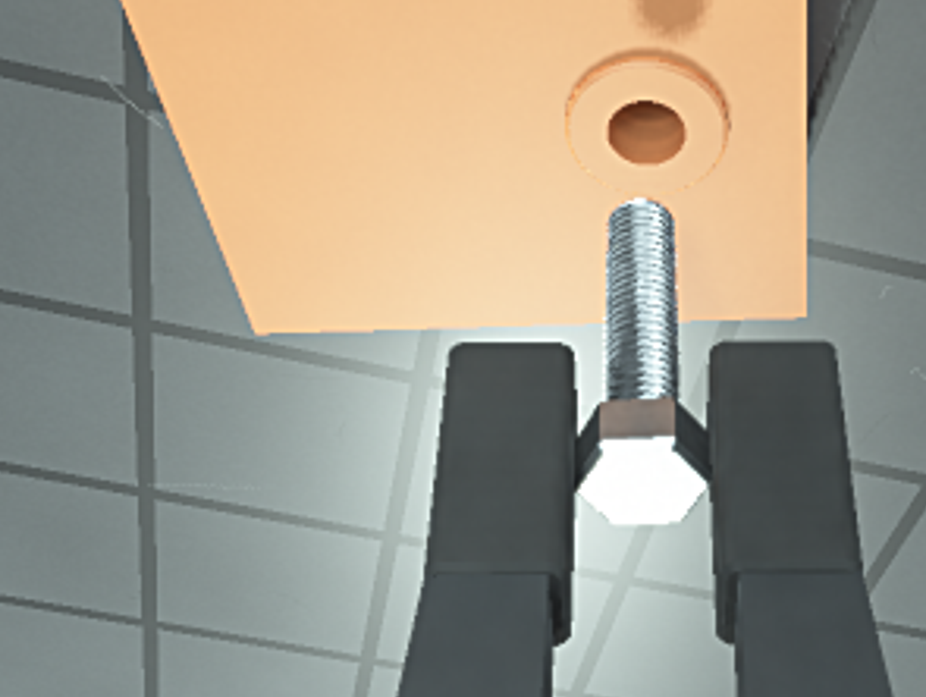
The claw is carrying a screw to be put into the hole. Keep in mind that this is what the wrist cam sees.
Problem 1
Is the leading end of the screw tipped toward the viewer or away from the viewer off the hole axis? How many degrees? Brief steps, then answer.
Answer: Leading end at (640, 223)
20 mm back along its center line: (641, 392)
If it were straight, that would be at (628, 395)
The difference has a component of 3.0 px toward the viewer
At about 8.78 px/mm, that's 3.0 / 8.78 = 0.3 mm
Its tail end leans asin(0.3 / 20) = 1° that way, so its leading end points away from the viewer
Answer: Away, 1 degree
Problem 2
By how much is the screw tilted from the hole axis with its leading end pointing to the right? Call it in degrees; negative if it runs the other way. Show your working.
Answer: Leading end at (640, 223)
20 mm back along its center line: (641, 392)
If it were straight, that would be at (628, 395)
The difference has a component of 12.8 px to the right
At about 12.93 px/mm, that's 12.8 / 12.93 = 1.0 mm
Its tail end leans asin(1.0 / 20) = 3° that way, so its leading end points to the left
Answer: -3
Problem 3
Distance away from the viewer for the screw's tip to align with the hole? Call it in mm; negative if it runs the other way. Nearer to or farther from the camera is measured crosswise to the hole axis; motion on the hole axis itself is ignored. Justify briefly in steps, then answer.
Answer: Leading end at (640, 223), hole at (646, 133)
Gap along the axis ≈ 9.6 mm
Pushed straight in, it lands at (645, 152)
Its miss has a component of 19.2 px away from the viewer
Scale that way ≈ 9.07 px/mm
Offset = 19.2 / 9.07 = 2.1 mm
Answer: -2.1
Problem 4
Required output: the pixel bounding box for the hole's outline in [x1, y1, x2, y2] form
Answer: [606, 100, 685, 165]
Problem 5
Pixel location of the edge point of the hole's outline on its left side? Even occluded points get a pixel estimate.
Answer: (606, 130)
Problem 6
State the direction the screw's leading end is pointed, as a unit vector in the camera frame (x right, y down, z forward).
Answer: [0.00, -0.77, 0.64]
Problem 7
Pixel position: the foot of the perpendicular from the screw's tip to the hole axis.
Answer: (641, 204)
